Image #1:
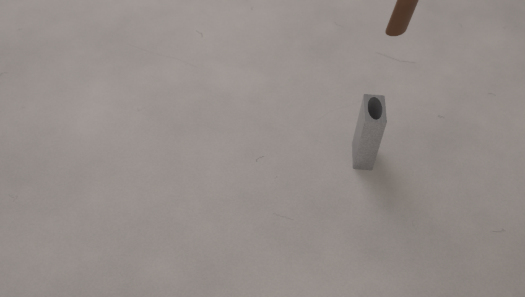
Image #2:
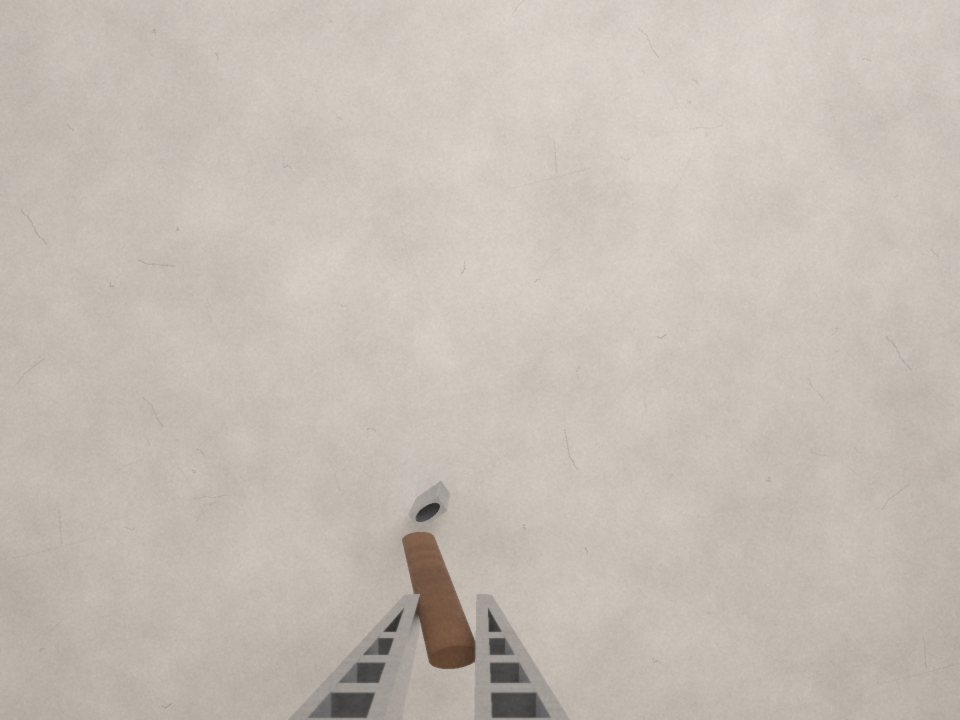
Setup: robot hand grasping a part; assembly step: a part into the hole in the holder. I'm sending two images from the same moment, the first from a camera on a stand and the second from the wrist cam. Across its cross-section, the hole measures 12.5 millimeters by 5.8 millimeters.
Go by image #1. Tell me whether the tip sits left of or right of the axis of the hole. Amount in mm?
0.0 mm

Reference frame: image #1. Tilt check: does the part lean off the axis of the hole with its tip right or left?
Left

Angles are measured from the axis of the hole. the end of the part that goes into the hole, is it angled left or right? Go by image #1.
left

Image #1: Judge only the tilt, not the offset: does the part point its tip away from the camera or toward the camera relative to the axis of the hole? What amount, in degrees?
10 degrees toward

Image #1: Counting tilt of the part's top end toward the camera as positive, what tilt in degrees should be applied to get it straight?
10°

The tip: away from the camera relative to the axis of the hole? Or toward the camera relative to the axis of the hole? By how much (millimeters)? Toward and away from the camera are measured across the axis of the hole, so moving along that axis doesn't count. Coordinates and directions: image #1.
0.0 mm

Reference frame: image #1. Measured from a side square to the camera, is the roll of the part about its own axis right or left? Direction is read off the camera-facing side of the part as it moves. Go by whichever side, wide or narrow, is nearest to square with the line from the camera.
Left

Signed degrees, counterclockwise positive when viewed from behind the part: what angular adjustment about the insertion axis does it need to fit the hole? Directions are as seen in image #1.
+35

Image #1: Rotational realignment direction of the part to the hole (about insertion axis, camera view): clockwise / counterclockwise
counterclockwise
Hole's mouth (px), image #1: (374, 108)
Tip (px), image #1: (396, 29)
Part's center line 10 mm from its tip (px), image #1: (406, 3)
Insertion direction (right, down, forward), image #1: [-0.03, 0.65, 0.76]
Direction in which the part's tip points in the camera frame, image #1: [-0.19, 0.73, 0.65]
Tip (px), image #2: (418, 539)
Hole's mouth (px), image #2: (427, 512)
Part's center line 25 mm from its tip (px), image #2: (426, 564)
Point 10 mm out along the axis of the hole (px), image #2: (425, 518)
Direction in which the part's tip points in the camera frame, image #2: [-0.21, -0.04, 0.98]
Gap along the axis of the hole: 37.7 mm
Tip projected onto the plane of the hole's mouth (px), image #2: (427, 512)
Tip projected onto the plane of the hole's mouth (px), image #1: (375, 108)
